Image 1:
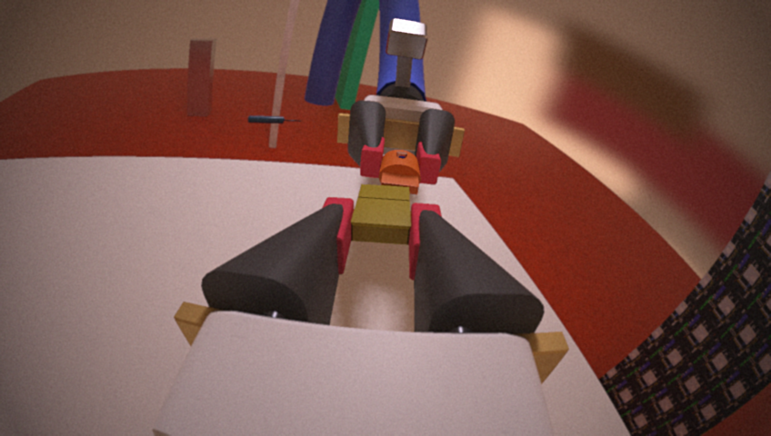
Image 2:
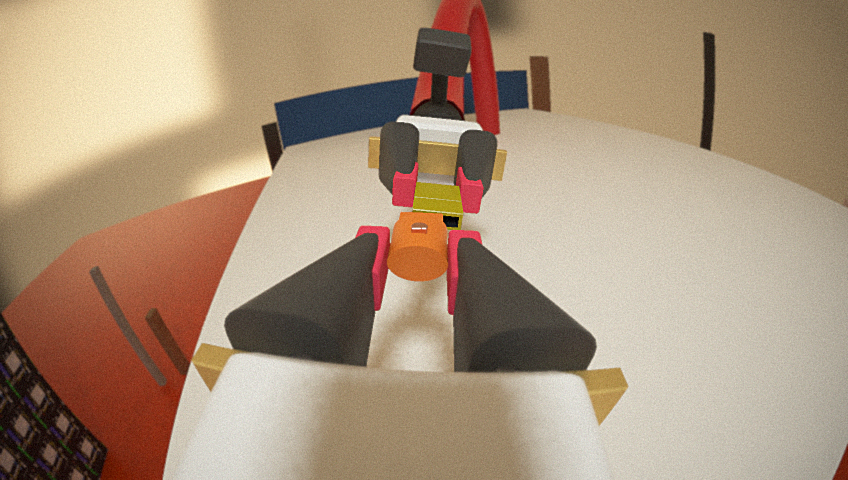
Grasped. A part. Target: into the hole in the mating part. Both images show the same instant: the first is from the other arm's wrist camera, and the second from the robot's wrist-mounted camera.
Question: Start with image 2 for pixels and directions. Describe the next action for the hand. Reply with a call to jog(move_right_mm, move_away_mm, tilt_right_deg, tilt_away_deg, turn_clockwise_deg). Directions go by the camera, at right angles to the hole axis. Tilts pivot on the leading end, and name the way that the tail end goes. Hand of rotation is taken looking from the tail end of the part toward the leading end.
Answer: jog(6.3, 2.2, 0, 0, 3)
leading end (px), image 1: [399, 188]
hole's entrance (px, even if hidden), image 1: [384, 193]
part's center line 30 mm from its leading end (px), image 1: [400, 163]
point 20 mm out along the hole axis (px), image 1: [386, 175]
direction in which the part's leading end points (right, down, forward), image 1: [-0.05, 0.52, -0.85]
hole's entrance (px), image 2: [437, 220]
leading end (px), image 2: [421, 217]
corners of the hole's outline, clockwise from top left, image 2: [415, 212], [459, 217], [457, 227], [414, 223]
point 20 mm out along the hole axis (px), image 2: [437, 245]
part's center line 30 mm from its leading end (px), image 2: [417, 258]
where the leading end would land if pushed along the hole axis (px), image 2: [421, 214]
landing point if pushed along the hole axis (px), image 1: [399, 190]
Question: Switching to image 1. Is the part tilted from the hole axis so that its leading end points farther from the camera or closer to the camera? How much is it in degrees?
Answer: 0 degrees
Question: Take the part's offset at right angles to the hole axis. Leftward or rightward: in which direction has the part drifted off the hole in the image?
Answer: Rightward
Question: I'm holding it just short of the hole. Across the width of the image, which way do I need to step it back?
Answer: To the left.
